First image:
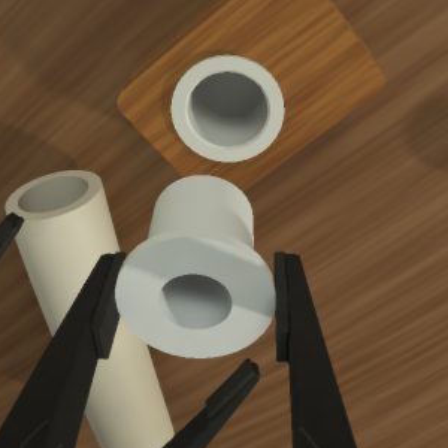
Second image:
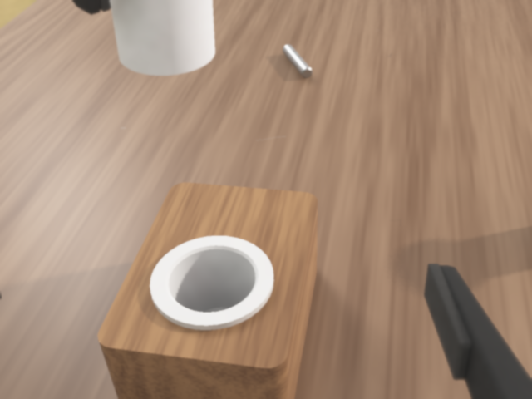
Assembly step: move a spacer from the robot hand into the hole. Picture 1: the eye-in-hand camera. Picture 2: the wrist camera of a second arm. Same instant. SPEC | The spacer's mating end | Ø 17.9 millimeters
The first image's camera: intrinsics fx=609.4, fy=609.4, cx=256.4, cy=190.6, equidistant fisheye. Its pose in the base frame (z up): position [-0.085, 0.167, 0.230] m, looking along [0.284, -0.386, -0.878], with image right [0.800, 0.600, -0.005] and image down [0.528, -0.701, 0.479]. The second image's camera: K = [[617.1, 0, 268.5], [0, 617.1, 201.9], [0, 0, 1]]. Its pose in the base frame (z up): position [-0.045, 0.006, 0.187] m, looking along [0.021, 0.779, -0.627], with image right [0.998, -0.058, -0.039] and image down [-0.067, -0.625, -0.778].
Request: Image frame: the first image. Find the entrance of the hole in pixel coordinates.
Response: x=227, y=111

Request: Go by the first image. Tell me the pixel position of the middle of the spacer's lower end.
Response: x=203, y=218

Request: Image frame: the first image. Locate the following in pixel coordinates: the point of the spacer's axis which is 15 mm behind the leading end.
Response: x=198, y=270

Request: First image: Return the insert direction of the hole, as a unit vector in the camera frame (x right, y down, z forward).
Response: [0.00, -0.48, 0.88]

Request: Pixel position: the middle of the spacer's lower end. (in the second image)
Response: x=167, y=52

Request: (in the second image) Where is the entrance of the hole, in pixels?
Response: x=211, y=277

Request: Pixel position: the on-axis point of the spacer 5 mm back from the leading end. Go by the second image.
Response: x=164, y=27

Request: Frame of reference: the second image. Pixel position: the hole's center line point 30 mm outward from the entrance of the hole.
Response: x=198, y=180

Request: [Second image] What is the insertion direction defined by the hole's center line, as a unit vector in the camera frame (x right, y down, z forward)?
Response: [0.04, 0.78, 0.63]

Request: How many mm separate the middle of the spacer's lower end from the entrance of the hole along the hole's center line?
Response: 59 mm

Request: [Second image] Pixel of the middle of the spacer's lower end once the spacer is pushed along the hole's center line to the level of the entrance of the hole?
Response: x=201, y=274

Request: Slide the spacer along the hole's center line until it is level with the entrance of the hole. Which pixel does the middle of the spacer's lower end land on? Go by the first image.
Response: x=221, y=102

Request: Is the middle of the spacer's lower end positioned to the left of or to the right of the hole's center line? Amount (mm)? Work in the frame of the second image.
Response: 2 mm left

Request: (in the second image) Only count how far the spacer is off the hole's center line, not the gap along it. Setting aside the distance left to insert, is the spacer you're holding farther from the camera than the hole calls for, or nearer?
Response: Farther

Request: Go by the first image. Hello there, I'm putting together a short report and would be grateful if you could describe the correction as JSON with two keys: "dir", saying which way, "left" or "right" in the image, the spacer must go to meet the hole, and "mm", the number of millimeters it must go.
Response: {"dir": "right", "mm": 2}

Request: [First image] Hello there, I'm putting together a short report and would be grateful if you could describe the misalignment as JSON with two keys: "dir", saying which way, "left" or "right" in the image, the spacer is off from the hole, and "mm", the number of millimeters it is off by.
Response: {"dir": "left", "mm": 2}
